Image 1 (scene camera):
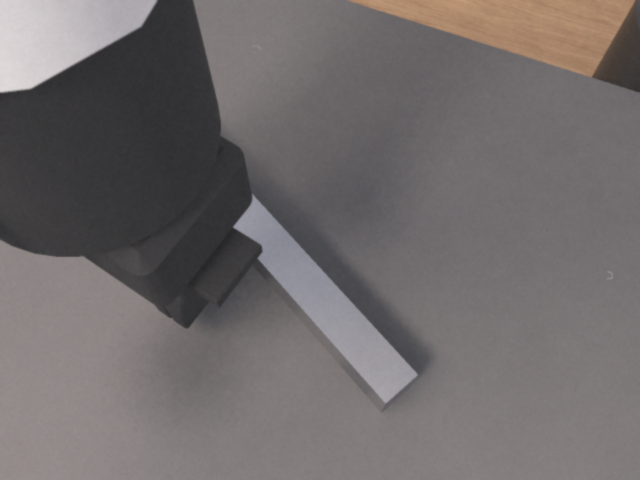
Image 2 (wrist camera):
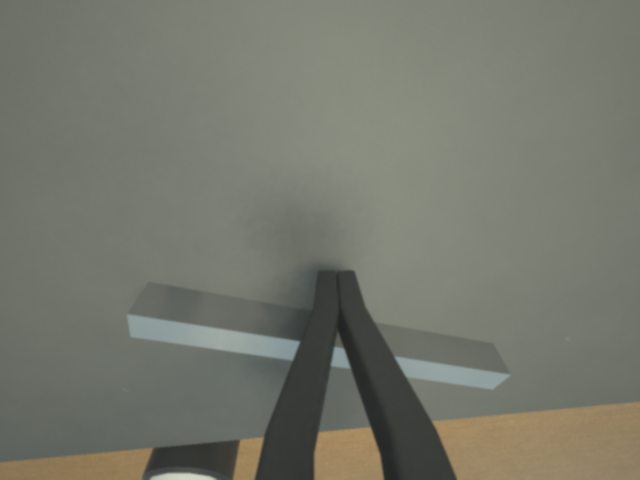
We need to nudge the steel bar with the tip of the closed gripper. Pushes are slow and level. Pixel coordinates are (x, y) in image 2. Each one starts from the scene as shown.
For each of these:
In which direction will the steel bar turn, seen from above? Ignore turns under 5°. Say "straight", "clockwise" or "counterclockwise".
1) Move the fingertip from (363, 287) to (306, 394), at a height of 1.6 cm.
counterclockwise
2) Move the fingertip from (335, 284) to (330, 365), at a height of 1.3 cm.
counterclockwise
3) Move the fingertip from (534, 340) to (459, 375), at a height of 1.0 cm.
clockwise
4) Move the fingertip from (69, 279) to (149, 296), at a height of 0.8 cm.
straight
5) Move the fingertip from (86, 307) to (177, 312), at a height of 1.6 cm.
straight
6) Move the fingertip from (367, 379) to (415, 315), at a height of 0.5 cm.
counterclockwise
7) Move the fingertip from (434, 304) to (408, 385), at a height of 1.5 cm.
clockwise
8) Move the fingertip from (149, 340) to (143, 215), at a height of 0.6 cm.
clockwise
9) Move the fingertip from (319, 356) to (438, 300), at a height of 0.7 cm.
counterclockwise
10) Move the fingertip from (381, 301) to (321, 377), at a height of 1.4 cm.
clockwise
